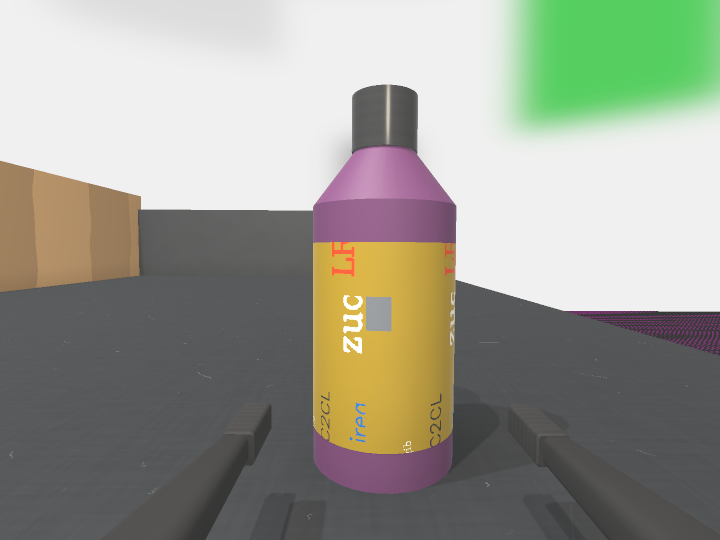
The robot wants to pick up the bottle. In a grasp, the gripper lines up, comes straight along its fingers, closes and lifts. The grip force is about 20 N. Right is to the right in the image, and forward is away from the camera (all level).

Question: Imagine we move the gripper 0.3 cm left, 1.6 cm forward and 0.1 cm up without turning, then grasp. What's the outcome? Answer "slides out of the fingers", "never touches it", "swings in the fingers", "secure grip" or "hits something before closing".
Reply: slides out of the fingers
